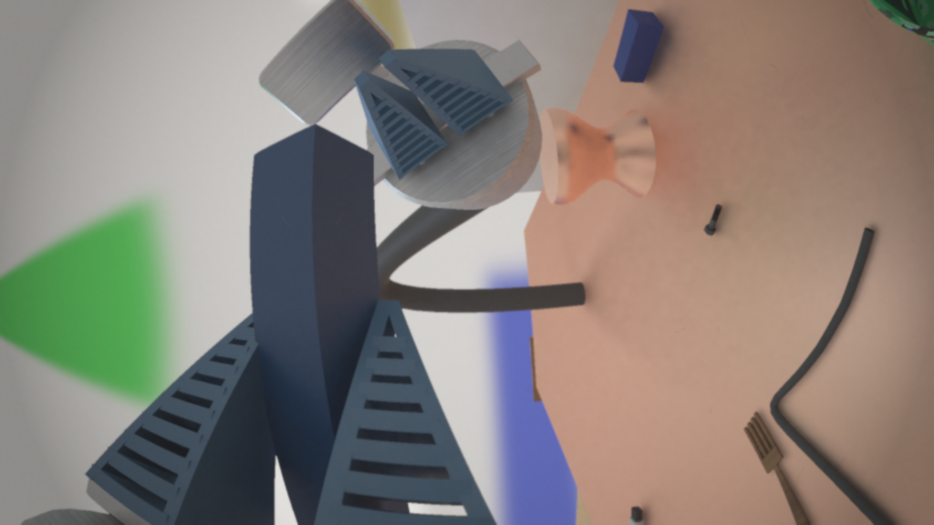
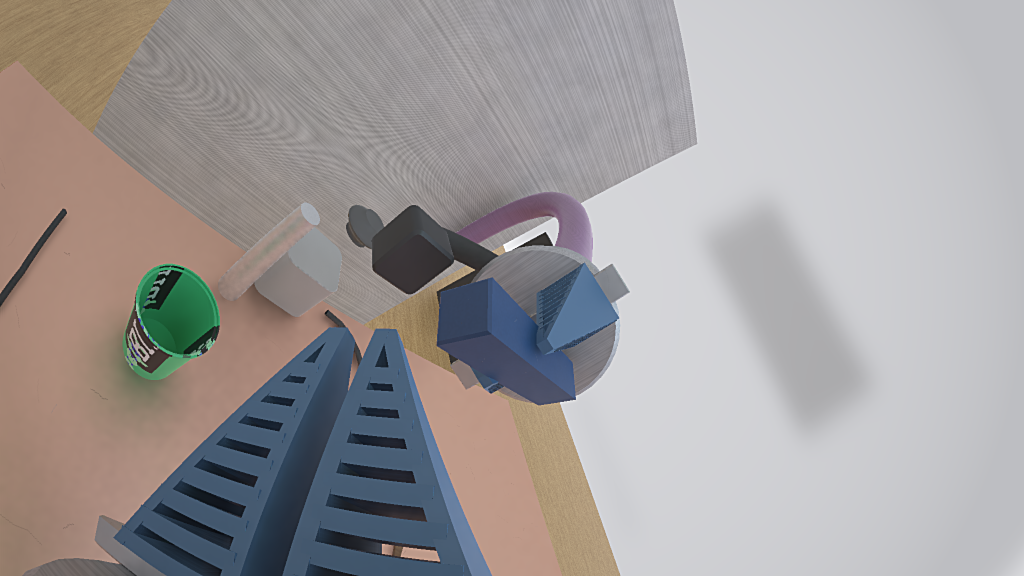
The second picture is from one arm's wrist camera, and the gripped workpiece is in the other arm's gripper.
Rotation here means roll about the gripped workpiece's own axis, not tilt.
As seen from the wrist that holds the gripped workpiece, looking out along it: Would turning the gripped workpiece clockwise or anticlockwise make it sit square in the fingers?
Clockwise
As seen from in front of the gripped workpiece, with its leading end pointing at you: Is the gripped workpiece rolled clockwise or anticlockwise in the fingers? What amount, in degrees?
Clockwise, 18 degrees
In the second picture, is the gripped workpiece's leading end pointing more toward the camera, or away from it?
Toward
